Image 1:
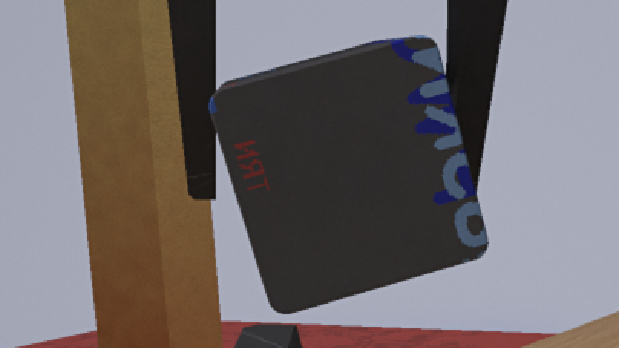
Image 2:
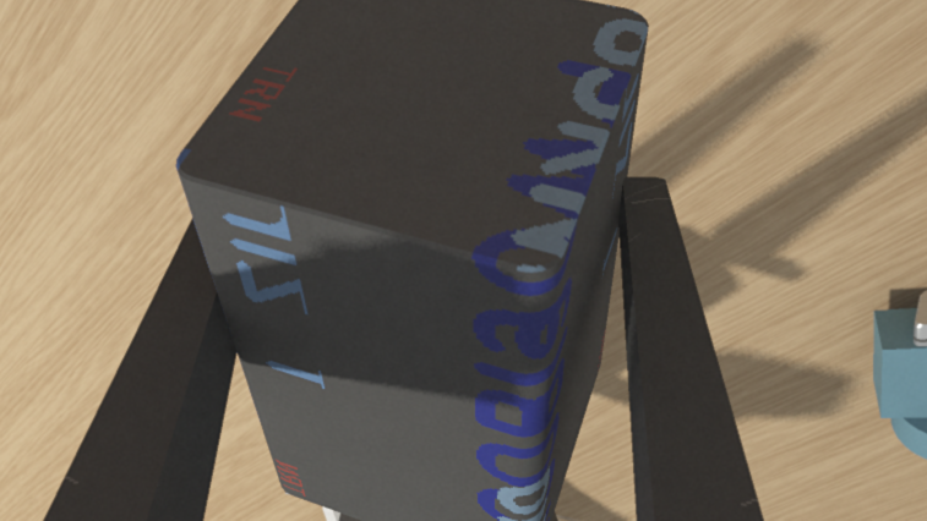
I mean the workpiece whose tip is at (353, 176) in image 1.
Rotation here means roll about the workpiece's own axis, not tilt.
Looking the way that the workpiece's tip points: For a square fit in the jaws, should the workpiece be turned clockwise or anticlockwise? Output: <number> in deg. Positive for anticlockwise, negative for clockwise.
17
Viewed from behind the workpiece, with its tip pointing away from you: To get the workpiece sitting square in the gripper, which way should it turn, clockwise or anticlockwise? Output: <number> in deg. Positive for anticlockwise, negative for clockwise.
17
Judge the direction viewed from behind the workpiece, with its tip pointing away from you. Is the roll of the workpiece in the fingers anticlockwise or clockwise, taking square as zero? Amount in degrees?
17 degrees clockwise
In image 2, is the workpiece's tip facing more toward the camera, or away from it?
away
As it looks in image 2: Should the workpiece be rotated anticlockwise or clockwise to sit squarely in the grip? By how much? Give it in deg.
17 degrees anticlockwise
